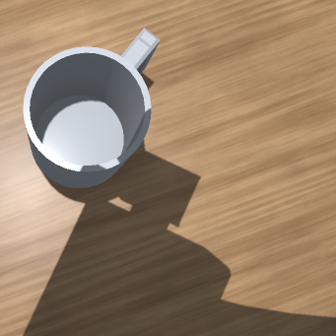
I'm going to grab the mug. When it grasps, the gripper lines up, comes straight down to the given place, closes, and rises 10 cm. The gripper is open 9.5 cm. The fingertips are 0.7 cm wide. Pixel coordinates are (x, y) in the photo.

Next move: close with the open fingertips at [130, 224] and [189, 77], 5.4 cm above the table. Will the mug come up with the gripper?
No.
